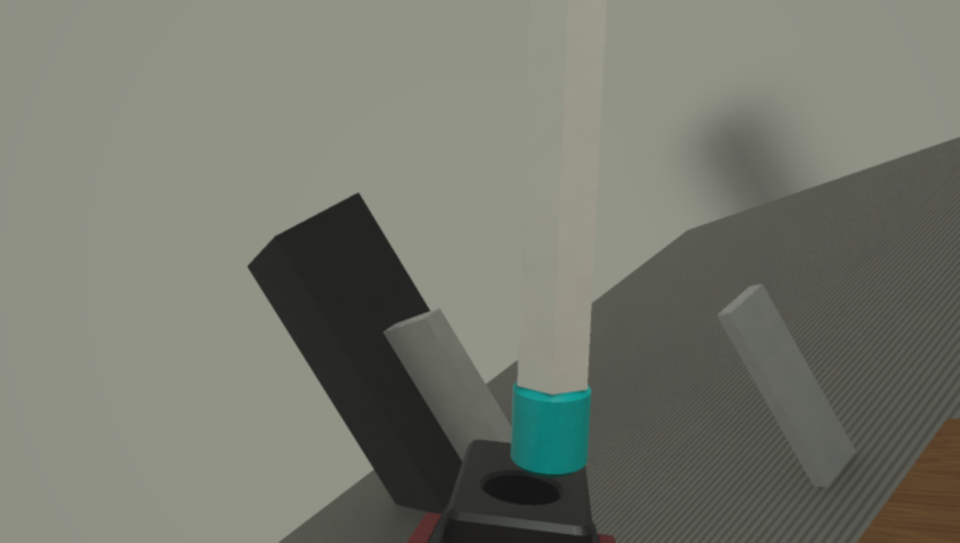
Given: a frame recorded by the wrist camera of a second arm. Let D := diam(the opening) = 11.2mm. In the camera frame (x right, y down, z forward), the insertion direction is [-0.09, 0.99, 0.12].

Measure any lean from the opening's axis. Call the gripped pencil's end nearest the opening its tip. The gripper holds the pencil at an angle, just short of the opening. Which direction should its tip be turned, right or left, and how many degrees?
Left, 3 degrees
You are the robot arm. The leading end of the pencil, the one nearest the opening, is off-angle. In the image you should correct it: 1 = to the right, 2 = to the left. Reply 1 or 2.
2
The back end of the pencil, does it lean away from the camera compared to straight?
No
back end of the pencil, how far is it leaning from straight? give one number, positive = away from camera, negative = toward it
-4°
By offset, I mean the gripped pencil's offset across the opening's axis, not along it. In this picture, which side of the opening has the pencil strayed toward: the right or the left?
It has strayed toward the right.
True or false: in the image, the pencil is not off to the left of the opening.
True
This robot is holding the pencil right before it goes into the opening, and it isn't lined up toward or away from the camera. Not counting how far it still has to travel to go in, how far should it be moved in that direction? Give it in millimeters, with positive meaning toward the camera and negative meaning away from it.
-5.8 mm
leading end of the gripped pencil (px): (548, 463)
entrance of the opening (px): (521, 486)
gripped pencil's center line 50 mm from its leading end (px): (564, 86)
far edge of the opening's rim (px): (523, 472)
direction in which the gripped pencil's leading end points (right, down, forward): [-0.02, 0.98, 0.18]
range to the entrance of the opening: 11.2 cm
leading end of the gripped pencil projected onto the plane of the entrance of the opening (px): (544, 506)
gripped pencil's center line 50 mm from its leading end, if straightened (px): (586, 89)
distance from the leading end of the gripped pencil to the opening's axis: 6.7 mm
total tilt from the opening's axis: 5 deg
